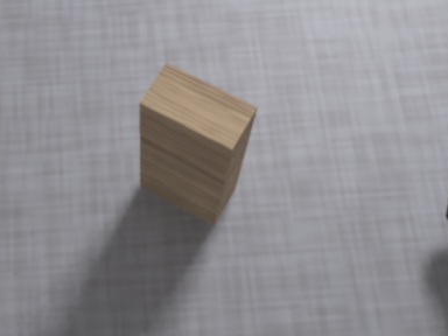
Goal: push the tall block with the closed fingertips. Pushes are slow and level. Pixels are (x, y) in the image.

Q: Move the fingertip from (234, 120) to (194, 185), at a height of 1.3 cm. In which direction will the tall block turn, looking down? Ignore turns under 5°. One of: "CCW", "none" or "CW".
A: CW
